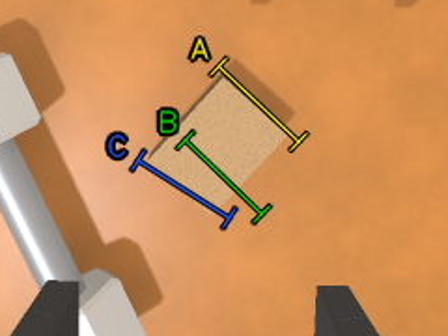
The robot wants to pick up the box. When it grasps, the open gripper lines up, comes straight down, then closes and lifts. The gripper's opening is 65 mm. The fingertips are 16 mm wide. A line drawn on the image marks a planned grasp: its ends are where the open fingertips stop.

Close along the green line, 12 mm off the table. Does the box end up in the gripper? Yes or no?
No
